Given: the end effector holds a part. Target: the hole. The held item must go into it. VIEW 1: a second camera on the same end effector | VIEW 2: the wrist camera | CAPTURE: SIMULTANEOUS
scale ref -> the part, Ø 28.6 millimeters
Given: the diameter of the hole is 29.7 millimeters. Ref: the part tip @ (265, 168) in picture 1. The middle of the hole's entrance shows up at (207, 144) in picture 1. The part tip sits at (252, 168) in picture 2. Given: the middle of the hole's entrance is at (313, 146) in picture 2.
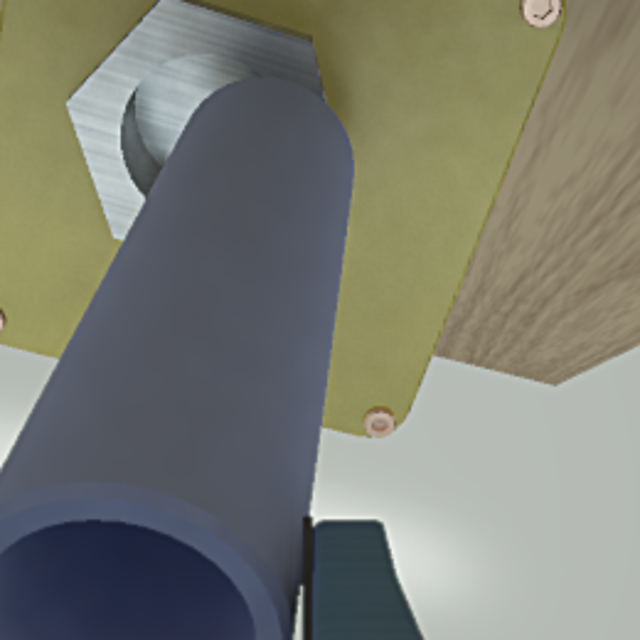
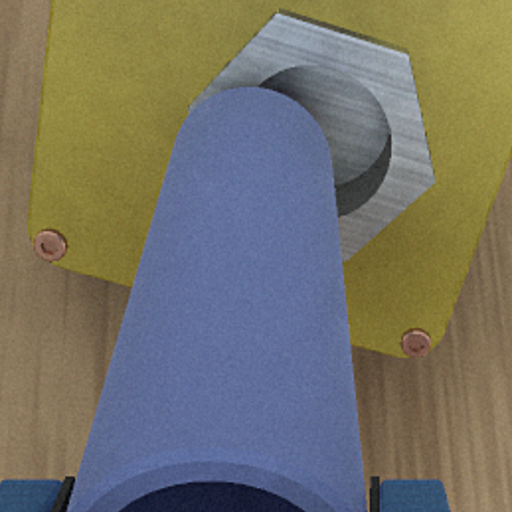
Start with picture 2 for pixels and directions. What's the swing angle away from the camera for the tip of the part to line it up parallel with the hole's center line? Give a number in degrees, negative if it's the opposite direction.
-1.3
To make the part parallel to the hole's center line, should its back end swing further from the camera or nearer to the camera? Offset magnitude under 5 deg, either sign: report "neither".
neither
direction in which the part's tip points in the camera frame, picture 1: [0.07, -0.57, 0.82]
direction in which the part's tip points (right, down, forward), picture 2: [-0.07, -0.57, 0.82]
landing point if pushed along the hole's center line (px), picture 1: (268, 144)
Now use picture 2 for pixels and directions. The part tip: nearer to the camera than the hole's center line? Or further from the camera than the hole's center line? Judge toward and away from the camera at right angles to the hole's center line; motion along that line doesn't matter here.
further
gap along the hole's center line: 12.1 mm
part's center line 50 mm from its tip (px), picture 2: (242, 287)
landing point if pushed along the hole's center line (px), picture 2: (259, 146)
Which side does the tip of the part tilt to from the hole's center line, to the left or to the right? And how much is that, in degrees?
left, 4.0 deg
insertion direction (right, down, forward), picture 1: [0.00, -0.57, 0.82]
